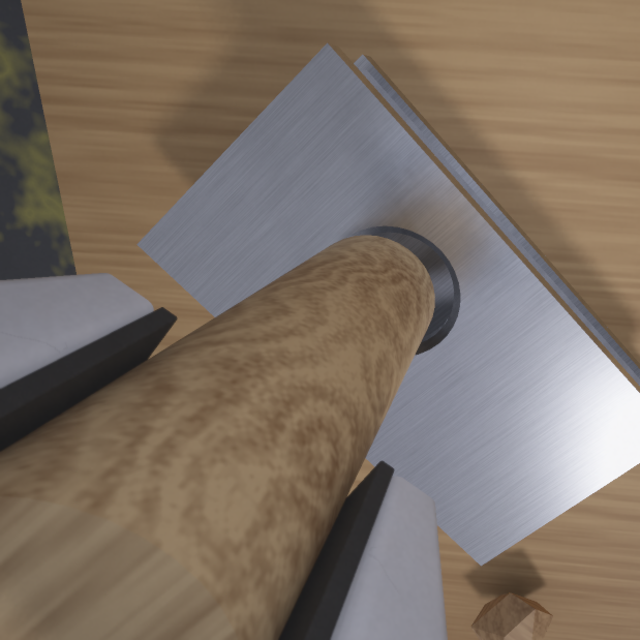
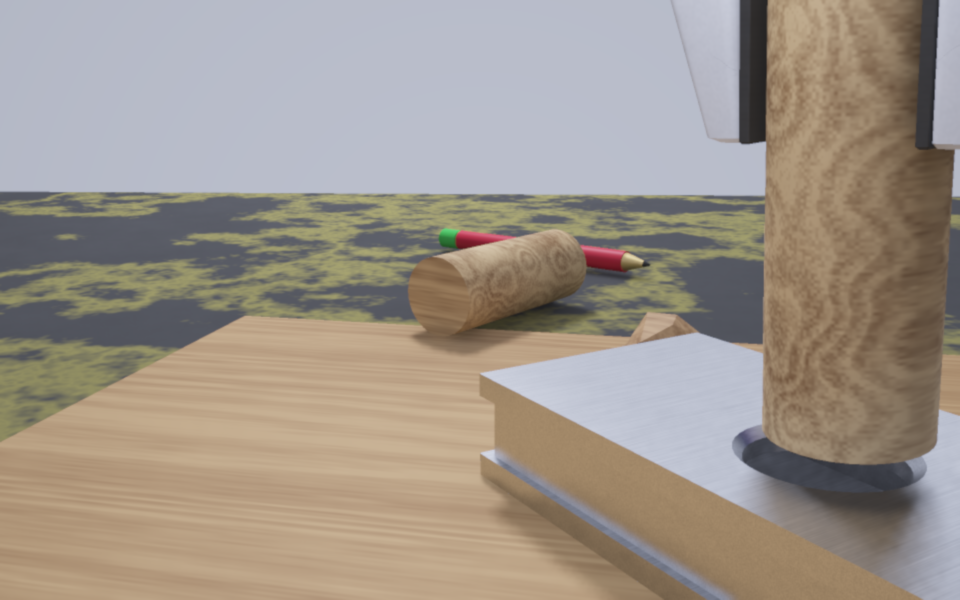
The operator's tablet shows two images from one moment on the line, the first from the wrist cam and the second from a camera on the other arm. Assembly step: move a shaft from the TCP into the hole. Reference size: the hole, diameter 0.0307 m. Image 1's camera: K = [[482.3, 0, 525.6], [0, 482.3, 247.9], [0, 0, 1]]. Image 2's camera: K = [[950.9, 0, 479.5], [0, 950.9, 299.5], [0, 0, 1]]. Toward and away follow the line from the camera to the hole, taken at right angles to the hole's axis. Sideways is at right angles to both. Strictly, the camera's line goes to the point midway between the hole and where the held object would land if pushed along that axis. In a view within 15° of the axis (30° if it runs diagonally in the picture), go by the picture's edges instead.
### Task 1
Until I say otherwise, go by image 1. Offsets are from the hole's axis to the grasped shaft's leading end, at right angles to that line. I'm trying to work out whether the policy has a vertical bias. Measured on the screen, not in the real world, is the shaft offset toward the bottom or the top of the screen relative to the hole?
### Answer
Top
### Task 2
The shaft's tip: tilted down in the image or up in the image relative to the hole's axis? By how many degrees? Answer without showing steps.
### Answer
Down, 1.0°
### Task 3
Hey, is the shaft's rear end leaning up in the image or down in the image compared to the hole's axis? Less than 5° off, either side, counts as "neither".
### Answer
neither
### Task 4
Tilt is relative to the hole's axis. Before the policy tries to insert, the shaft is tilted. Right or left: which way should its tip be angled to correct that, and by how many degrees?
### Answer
Right, 2.8 degrees
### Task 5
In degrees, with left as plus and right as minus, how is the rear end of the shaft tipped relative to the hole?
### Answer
-2.8°
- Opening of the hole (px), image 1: [391, 294]
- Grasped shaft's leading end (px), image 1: [370, 297]
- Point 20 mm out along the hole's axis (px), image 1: [360, 328]
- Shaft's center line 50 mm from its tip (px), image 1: [257, 425]
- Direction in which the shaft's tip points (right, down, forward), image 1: [0.00, -0.25, 0.97]
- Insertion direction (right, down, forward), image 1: [0.05, -0.27, 0.96]
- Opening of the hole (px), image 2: [826, 453]
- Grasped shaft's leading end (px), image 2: [846, 430]
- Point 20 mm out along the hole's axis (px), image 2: [834, 351]
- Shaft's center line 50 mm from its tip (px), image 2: [856, 161]
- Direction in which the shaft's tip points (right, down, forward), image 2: [0.06, 0.97, 0.24]
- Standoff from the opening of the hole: 5.1 mm
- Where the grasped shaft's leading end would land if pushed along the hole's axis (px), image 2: [844, 456]
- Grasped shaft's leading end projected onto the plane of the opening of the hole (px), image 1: [378, 289]
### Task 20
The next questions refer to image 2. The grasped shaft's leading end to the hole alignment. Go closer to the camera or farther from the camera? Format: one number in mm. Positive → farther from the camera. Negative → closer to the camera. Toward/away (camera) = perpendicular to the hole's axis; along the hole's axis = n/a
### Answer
0.5
